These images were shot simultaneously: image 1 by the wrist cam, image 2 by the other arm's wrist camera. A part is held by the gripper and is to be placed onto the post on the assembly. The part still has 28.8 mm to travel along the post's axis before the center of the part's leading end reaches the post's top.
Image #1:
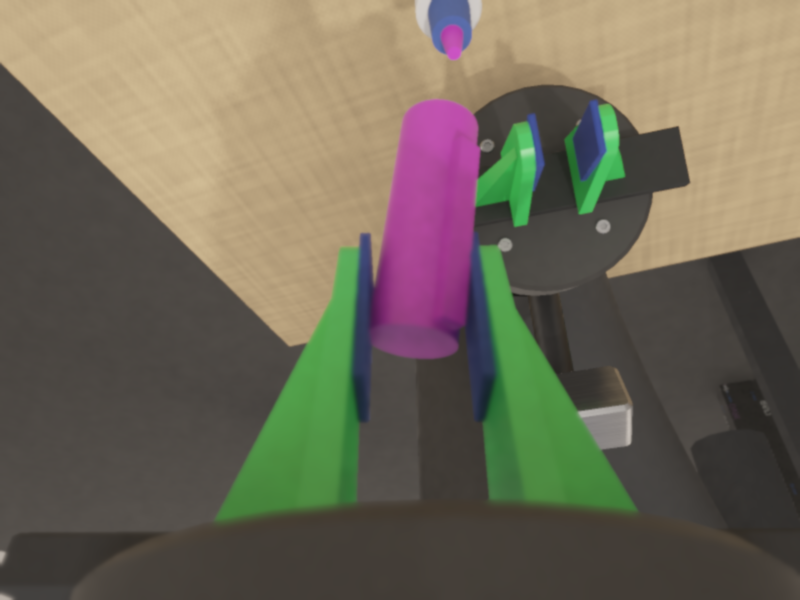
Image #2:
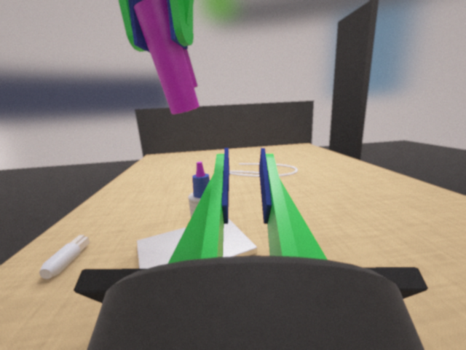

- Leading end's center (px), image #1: (439, 126)
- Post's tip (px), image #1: (454, 53)
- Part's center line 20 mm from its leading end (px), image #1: (429, 208)
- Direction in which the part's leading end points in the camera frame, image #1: [0.13, -0.90, 0.42]
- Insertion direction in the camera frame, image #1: [-0.01, -0.81, 0.59]
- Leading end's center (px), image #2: (185, 109)
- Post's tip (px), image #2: (199, 162)
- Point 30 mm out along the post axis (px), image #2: (193, 107)
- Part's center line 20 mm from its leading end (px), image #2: (172, 69)
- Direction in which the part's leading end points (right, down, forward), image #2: [0.23, 0.87, 0.43]
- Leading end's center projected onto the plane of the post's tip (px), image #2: (191, 161)
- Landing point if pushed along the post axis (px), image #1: (432, 50)
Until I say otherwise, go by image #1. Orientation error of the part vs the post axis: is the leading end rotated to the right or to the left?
Right
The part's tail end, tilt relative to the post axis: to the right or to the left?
Left
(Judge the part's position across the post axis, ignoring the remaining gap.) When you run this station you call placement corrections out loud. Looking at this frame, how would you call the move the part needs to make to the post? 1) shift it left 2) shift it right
2
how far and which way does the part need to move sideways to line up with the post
4.8 mm right
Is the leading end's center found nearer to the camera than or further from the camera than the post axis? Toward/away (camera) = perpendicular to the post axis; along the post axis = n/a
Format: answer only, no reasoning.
Nearer
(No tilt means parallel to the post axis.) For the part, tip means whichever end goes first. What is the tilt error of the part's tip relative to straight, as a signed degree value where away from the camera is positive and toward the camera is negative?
-10°
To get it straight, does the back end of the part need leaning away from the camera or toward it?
Toward the camera
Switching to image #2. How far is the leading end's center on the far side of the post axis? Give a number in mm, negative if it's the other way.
+2.8
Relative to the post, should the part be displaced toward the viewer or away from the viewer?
Toward the viewer
